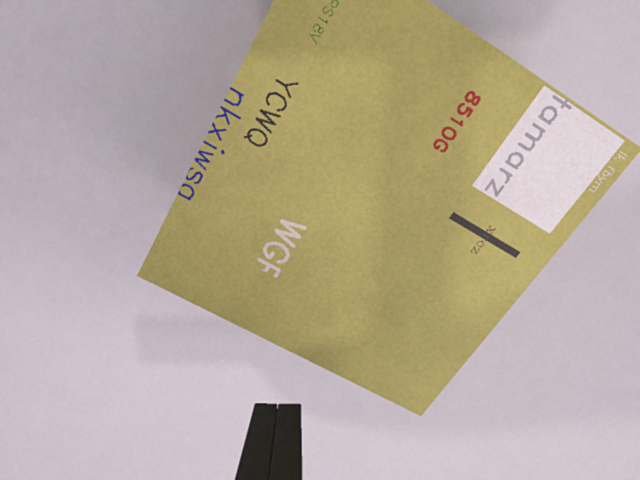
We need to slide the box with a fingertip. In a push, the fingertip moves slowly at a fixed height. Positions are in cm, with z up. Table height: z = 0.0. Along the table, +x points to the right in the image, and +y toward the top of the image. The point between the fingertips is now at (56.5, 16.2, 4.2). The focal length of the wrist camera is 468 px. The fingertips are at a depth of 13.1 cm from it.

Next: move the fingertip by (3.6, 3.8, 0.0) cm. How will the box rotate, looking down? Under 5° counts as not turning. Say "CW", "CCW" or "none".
CCW
